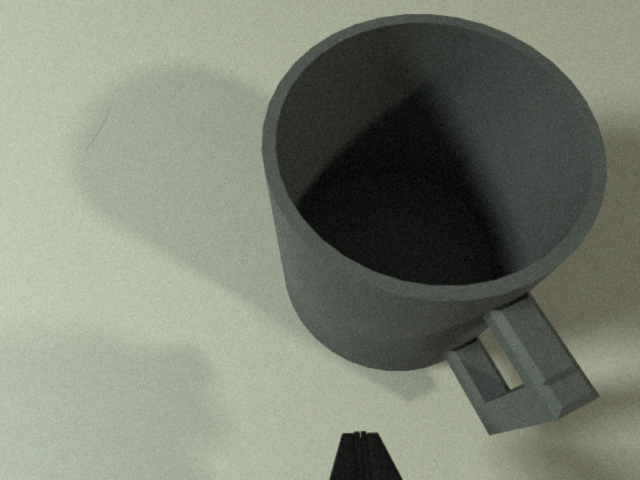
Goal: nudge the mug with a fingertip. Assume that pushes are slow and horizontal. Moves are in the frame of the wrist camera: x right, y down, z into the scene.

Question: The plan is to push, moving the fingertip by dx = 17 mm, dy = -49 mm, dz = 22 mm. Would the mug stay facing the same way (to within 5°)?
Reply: Yes
